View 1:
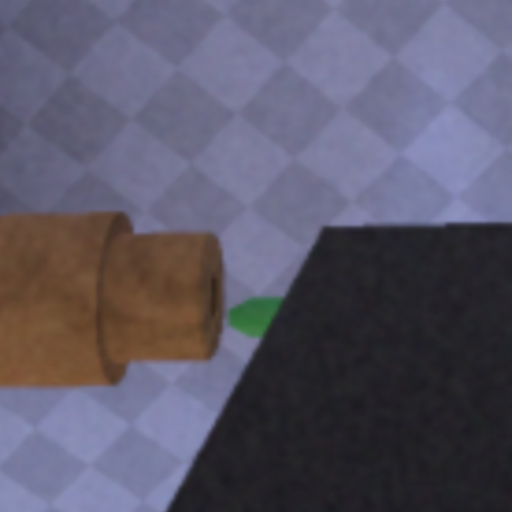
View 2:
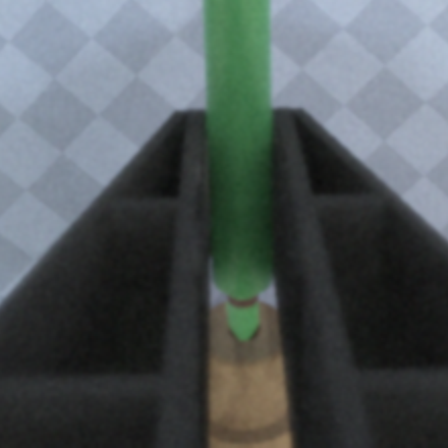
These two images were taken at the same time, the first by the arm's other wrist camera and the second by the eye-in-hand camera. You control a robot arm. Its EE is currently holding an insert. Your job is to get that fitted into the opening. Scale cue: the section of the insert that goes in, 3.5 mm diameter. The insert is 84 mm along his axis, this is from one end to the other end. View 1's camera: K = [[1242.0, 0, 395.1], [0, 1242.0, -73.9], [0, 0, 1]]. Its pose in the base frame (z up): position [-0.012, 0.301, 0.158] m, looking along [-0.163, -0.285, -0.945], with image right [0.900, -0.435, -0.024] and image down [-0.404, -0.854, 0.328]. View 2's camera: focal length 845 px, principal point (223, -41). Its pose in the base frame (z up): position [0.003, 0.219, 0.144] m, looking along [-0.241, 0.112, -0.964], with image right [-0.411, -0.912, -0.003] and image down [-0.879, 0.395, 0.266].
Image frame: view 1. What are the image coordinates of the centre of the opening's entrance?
(214, 295)
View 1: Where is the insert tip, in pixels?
(229, 317)
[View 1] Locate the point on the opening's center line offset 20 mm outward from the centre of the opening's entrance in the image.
(429, 290)
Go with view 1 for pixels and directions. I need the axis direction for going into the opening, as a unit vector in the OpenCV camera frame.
[-1.00, 0.03, 0.04]
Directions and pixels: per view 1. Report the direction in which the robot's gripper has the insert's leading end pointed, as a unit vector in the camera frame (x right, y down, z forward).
[-1.00, 0.03, 0.08]
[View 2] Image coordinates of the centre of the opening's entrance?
(243, 328)
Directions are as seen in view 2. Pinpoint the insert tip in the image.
(243, 335)
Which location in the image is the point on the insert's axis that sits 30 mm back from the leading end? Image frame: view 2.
(238, 96)
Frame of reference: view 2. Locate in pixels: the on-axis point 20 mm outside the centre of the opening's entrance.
(242, 176)
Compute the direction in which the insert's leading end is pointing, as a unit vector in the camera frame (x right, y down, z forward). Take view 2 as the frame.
[0.02, 0.95, 0.31]
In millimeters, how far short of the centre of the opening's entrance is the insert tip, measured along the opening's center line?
1.9 mm
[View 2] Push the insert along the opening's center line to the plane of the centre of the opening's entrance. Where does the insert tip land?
(243, 349)
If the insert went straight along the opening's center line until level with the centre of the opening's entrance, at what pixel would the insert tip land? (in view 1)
(208, 318)
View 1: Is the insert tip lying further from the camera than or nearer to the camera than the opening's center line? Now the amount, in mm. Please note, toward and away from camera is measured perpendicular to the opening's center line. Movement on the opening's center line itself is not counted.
nearer, 2.9 mm
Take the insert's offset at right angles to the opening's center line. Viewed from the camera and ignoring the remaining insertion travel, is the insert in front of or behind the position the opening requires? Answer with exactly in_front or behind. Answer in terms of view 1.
in_front
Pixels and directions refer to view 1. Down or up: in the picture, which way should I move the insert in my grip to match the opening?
up
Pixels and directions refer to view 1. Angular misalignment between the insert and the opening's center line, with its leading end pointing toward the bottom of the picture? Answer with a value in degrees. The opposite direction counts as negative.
-1
